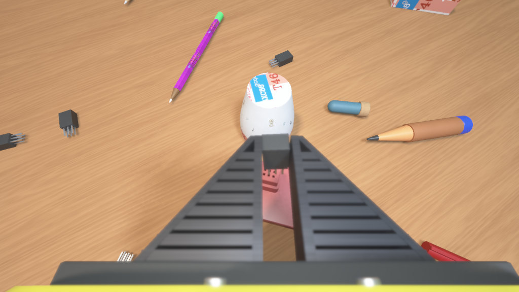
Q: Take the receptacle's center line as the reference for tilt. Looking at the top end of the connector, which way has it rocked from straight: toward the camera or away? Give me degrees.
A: Away from the camera, 7°
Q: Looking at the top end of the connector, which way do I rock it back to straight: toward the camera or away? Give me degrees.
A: Toward the camera, 7°
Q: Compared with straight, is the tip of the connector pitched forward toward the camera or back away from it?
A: The tip is pitched forward toward the camera.
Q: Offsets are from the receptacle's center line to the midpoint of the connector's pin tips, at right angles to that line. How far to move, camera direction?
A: 10.1 mm away from the camera.
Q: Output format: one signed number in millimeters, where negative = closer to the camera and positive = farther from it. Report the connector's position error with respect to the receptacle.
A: -10.1
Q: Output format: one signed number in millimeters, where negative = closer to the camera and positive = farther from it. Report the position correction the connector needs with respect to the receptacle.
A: 10.1
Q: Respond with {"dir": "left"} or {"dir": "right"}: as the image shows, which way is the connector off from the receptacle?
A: {"dir": "right"}
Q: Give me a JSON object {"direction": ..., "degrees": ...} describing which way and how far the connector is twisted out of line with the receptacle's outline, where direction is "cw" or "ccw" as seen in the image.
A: {"direction": "ccw", "degrees": 14}
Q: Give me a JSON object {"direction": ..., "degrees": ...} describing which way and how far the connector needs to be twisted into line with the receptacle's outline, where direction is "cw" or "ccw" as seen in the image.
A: {"direction": "cw", "degrees": 14}
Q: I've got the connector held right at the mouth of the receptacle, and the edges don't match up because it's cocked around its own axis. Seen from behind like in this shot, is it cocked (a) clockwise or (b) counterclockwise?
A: b
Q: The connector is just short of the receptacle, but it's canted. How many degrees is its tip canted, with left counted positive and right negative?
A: -6°
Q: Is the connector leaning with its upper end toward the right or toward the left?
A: Its upper end is leaning toward the left.
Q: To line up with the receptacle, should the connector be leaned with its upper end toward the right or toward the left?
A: Its upper end should be leaned toward the right.
